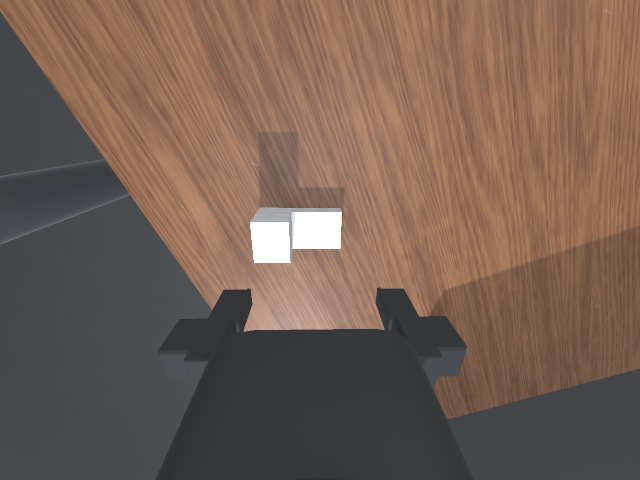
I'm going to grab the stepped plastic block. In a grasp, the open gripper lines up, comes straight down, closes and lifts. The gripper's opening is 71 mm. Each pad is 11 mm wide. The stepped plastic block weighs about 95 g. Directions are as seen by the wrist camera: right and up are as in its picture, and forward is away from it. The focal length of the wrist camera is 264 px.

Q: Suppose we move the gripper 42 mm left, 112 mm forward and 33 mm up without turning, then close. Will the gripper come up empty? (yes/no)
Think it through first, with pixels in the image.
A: Open fingertips: [238, 239] and [310, 239]
Their height above the table: 38 mm
Way in: clear.
The fingers overlap it by 9 mm from their tips.
Width at the pads: 35 mm
Once gripped, the pads press on it head-on.
Weight: about 95 g
Center of mass: [287, 232], 14 mm horizontally from the middle of where it's gripped
The pads can hold that.
Answer: no

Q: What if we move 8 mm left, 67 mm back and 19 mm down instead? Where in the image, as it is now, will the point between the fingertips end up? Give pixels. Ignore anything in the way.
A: [283, 399]

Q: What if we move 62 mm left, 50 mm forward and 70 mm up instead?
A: [234, 190]
